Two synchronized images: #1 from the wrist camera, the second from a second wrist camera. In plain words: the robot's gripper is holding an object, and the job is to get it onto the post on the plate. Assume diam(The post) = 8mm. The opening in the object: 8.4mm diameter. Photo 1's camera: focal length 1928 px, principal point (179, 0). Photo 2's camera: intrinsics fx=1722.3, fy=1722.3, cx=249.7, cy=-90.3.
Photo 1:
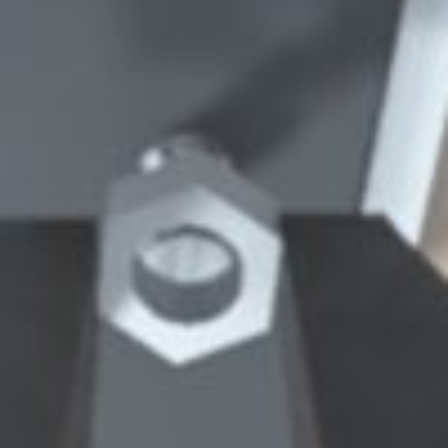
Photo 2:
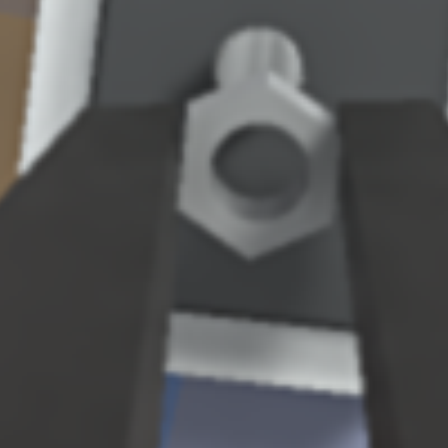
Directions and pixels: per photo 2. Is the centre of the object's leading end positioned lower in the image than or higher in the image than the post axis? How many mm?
Lower, 6.9 mm
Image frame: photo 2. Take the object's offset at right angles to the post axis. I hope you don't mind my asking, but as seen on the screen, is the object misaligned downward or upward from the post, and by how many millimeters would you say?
Downward, 6.9 mm
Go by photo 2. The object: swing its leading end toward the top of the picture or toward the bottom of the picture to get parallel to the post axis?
Down
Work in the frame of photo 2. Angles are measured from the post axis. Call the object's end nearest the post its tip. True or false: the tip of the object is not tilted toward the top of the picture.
False
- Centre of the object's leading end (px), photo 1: (188, 233)
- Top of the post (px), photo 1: (187, 270)
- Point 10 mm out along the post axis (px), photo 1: (188, 356)
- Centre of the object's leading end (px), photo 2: (257, 151)
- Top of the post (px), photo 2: (258, 72)
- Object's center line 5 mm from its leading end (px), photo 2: (259, 166)
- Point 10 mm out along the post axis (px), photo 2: (258, 71)
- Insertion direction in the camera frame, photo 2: [0.00, 0.10, 1.00]
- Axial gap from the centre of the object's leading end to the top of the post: 3.7 mm
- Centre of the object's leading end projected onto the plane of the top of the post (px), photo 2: (257, 150)
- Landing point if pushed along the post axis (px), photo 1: (188, 203)
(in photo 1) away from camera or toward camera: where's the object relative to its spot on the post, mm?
toward camera, 6.9 mm
